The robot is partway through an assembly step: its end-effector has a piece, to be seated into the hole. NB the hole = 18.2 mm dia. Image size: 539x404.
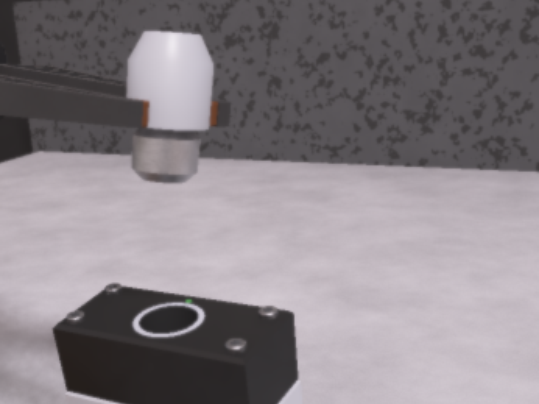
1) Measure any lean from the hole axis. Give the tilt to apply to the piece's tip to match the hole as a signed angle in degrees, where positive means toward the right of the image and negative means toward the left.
+12°
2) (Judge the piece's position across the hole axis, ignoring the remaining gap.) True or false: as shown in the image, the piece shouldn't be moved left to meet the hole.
False
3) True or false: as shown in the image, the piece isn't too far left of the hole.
True
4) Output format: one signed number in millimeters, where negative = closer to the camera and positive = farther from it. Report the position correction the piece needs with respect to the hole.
4.7
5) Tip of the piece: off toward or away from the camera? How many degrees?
Toward, 9°
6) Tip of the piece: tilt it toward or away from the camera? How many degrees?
Away, 9°
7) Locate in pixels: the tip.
(163, 179)
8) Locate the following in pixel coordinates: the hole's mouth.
(168, 319)
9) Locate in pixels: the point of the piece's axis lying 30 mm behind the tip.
(171, 61)
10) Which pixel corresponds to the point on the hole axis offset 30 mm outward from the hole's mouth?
(154, 225)
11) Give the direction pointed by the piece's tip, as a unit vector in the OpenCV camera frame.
[-0.07, 0.94, 0.34]
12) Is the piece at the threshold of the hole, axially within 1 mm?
No
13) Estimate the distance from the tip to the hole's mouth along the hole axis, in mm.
44.2 mm
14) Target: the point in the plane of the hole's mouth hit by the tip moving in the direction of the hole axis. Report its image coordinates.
(184, 324)
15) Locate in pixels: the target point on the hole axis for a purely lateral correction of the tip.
(146, 176)
